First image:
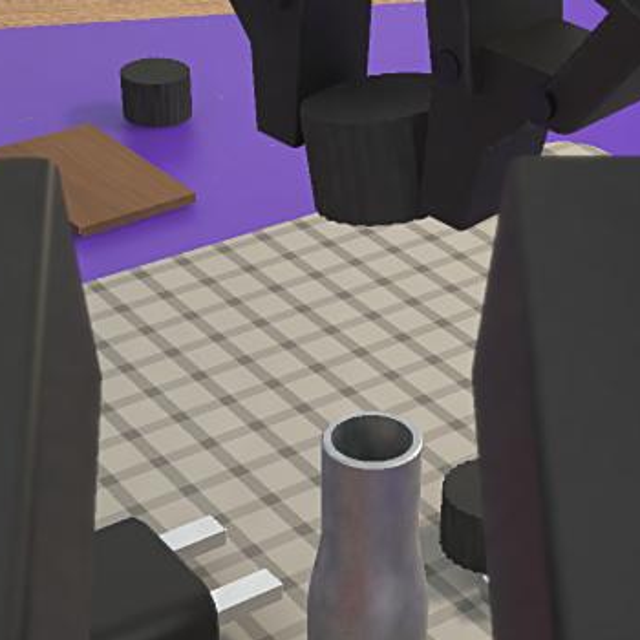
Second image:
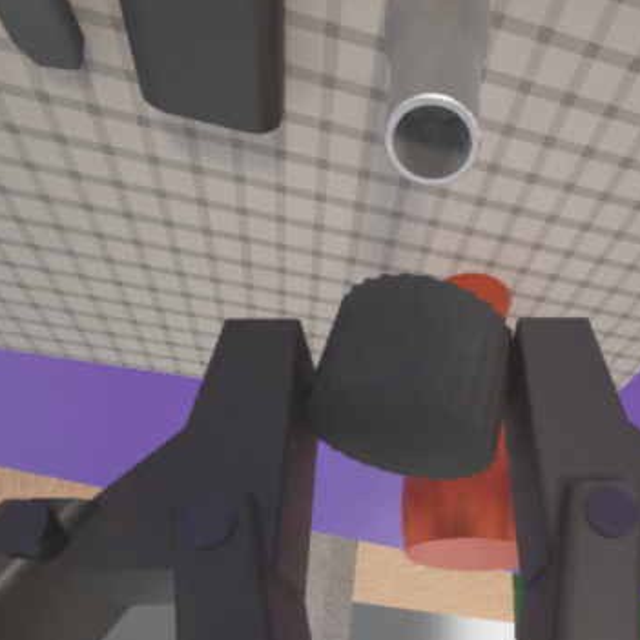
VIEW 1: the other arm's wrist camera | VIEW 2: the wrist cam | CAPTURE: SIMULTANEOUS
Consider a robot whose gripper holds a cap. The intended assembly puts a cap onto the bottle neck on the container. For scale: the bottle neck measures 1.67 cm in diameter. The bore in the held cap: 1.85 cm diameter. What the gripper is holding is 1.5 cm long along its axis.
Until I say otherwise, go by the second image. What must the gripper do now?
Swing the cap's back end 10 degrees to the right, pivoting on its leading end. Shift the cap 2.6 mm further from the camera. Then push it straight on.
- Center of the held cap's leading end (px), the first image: (392, 196)
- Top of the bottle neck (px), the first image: (372, 438)
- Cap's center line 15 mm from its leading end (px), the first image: (379, 98)
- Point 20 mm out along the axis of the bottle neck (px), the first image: (374, 333)
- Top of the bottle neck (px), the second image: (432, 144)
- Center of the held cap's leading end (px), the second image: (426, 337)
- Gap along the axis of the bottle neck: 42.8 mm
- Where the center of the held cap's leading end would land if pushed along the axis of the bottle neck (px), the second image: (435, 130)
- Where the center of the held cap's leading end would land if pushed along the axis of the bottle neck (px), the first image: (385, 432)
